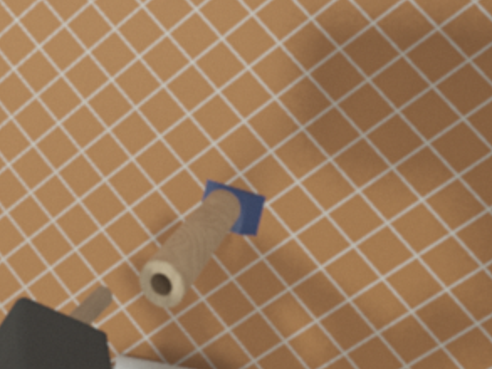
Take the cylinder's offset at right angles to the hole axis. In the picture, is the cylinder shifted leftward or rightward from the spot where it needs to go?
It's shifted leftward.
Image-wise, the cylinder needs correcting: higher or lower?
Lower
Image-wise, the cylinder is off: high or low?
High
